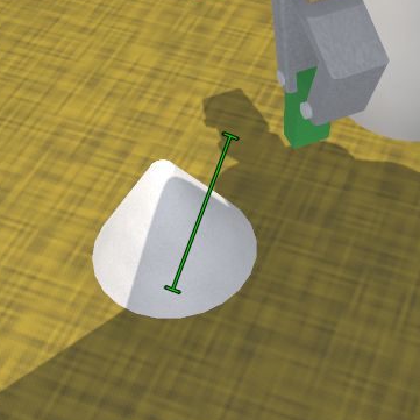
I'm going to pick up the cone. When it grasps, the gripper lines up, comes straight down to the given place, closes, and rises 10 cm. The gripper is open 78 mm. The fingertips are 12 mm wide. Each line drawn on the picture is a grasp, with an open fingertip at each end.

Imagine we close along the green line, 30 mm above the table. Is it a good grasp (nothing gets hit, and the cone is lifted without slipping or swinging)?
No.
